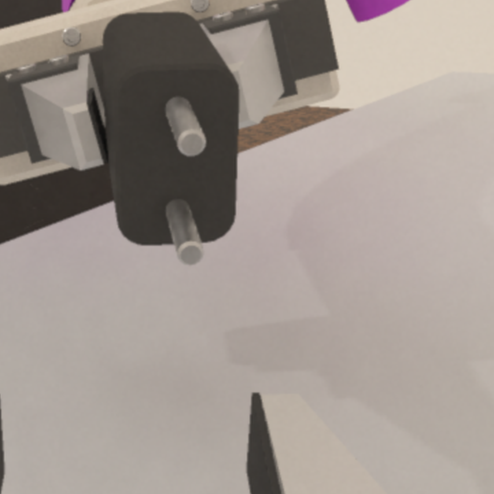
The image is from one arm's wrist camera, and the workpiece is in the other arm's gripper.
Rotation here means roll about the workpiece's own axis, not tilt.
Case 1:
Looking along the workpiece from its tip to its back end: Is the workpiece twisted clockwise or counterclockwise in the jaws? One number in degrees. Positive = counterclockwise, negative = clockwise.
-14
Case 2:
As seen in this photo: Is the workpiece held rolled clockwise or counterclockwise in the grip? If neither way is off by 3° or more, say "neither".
Clockwise
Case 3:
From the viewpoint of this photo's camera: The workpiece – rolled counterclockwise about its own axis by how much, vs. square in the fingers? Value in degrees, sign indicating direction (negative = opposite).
-14
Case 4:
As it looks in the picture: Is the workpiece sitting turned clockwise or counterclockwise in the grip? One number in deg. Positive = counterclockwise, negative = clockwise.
-14
